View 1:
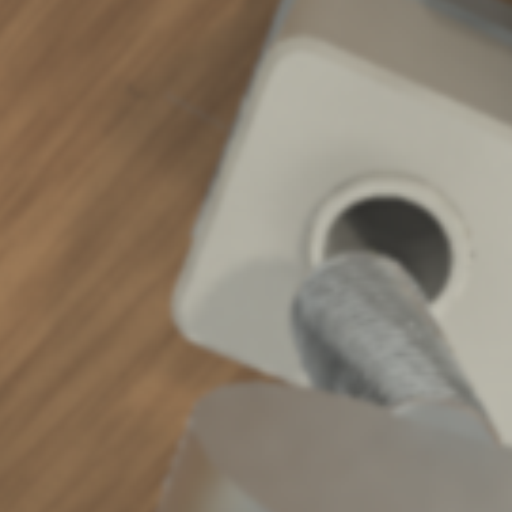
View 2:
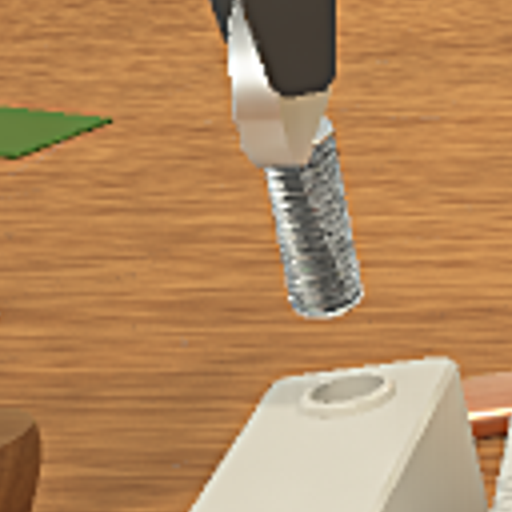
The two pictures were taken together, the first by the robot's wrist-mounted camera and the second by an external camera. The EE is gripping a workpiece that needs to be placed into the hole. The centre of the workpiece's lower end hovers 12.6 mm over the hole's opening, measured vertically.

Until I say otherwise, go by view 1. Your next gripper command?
Swing the workpiece's rear end 14.0° left and 3.9° farther from the camera, pivoting on its tip. Move the workpiece 1.4 mm right. Then slide it straight in.
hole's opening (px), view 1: (387, 257)
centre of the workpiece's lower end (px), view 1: (355, 314)
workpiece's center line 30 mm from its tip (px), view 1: (437, 493)
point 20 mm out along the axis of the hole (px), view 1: (365, 357)
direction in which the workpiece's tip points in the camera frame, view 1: [-0.25, -0.47, 0.84]
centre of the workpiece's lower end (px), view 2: (326, 300)
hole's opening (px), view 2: (346, 388)
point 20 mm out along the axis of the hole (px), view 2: (315, 253)
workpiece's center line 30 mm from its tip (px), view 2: (291, 111)
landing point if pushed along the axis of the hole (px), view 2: (346, 385)
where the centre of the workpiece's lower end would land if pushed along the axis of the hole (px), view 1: (370, 254)
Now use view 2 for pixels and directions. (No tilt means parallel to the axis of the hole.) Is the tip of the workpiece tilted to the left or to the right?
The tip is tilted to the left.
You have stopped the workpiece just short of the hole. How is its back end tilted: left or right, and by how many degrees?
Right, 2.1°
